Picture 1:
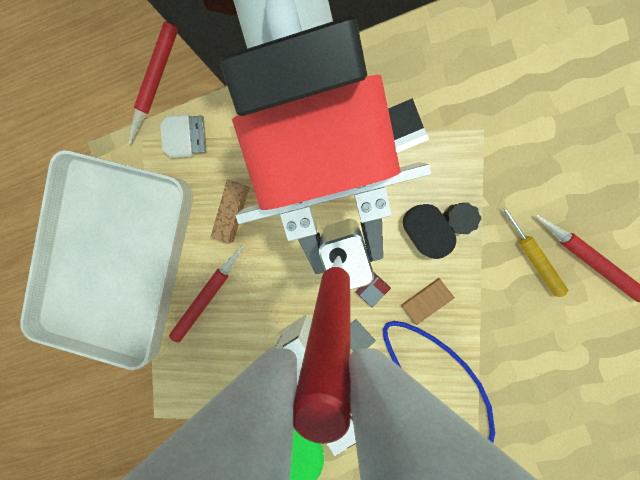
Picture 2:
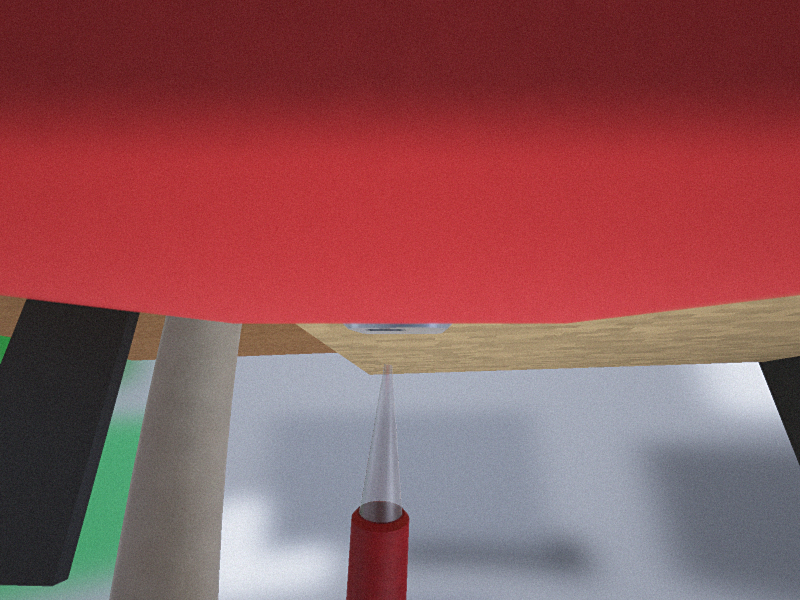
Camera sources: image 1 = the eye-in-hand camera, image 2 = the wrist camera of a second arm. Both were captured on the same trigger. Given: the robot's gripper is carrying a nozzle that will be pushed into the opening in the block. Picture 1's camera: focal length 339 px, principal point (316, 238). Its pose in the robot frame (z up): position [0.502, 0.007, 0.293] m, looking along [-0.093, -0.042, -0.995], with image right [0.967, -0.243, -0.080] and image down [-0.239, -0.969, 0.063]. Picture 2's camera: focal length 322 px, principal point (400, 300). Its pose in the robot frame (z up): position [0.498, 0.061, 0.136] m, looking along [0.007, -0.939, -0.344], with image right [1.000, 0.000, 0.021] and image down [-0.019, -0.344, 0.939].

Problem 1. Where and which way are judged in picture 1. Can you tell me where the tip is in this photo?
(338, 257)
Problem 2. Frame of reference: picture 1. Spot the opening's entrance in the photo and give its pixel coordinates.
(337, 256)
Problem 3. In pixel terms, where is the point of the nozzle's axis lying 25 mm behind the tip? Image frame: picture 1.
(336, 275)
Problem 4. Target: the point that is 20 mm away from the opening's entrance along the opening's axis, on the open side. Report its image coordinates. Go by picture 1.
(338, 269)
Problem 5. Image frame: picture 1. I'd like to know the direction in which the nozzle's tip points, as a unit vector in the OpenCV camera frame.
[0.10, -0.25, 0.96]
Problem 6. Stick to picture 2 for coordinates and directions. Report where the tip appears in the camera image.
(388, 364)
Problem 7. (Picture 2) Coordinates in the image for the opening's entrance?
(385, 330)
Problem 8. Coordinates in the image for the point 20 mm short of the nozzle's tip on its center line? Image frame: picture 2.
(383, 460)
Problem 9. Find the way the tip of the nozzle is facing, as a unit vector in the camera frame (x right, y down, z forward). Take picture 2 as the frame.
[0.05, -0.98, 0.17]
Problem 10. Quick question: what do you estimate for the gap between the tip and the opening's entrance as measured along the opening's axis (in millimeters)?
7.9
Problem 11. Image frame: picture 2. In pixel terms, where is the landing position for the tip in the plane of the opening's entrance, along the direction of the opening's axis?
(388, 329)
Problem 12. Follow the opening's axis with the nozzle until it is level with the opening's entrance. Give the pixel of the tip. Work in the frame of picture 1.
(338, 252)
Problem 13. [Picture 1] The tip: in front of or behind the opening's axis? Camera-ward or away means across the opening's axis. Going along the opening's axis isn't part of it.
In front
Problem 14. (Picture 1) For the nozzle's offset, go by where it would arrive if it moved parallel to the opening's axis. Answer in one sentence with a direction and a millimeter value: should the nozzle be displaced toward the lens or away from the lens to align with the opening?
It should be displaced 1.9 mm away from the lens.
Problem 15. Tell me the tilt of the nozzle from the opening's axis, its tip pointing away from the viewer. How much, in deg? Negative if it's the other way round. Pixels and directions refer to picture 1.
0
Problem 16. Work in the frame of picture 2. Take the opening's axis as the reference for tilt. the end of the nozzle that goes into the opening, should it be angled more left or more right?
left
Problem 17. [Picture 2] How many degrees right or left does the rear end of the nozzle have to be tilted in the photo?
3° right.
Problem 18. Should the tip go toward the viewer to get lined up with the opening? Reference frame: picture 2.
No
